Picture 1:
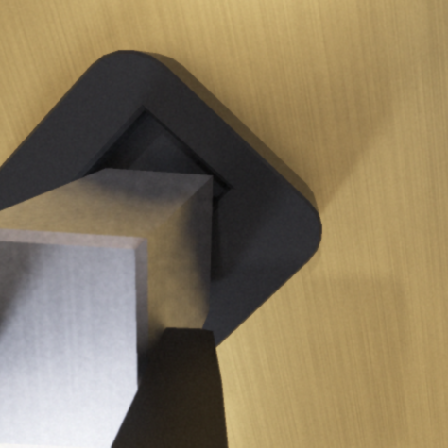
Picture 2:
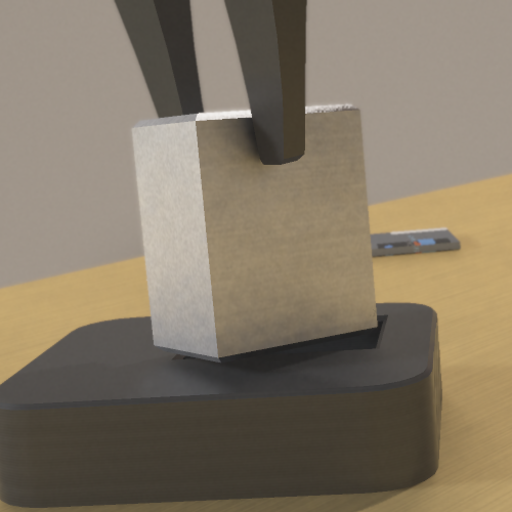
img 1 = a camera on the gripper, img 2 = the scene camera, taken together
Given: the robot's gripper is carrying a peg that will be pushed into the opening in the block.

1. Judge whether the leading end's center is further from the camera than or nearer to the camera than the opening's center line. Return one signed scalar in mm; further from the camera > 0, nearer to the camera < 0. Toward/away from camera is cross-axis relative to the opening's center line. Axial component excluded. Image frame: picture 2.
-9.3

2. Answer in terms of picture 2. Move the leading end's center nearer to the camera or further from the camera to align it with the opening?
Further

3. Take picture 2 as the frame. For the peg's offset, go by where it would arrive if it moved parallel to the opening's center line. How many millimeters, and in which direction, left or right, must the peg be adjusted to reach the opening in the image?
3.6 mm, right

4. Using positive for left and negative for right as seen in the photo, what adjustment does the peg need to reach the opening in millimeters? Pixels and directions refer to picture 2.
-3.6 mm

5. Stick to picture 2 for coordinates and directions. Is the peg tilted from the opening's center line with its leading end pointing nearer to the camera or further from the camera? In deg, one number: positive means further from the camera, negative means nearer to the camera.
-4

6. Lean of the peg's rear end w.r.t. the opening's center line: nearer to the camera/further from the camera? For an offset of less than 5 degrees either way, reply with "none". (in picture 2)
none

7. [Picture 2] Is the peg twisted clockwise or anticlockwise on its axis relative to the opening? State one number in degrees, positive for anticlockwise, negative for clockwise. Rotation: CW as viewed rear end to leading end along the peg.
41
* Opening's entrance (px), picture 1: (136, 205)
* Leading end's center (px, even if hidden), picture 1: (161, 240)
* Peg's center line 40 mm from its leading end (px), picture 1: (64, 343)
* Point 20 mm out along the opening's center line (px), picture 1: (99, 239)
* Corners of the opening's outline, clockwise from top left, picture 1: (142, 110), (230, 189), (130, 290), (40, 221)
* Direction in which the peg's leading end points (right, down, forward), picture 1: [-0.02, -0.21, 0.98]
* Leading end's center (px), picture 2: (266, 342)
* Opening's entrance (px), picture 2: (285, 336)
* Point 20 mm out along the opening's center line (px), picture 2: (276, 232)
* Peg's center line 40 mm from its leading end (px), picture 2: (246, 122)
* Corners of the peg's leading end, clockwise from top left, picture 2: (163, 351), (304, 324), (368, 333), (221, 362)
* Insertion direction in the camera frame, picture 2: [0.07, 0.98, 0.19]
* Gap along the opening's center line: 1.3 mm
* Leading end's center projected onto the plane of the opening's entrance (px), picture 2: (267, 349)
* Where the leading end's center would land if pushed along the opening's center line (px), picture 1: (163, 238)

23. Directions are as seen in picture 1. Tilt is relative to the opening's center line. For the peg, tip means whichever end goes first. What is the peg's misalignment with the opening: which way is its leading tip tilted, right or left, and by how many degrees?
Right, 3 degrees
